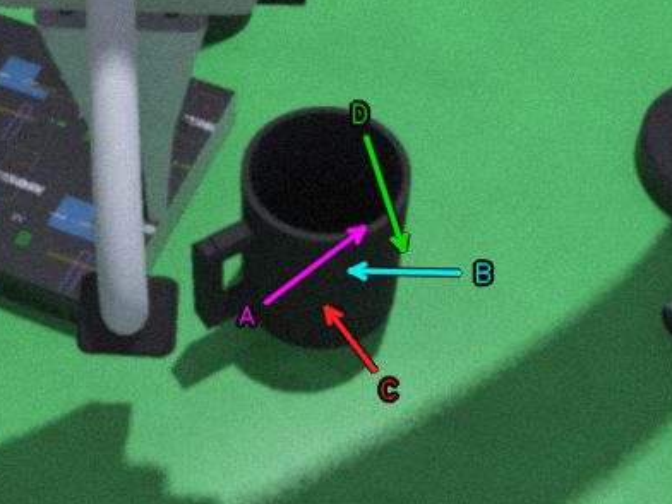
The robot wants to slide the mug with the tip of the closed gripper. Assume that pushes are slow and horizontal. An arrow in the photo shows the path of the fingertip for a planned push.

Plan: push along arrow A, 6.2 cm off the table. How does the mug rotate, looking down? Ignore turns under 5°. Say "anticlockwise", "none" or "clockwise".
anticlockwise

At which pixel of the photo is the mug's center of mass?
(310, 243)

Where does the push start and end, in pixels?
From (266, 302) to (364, 228)
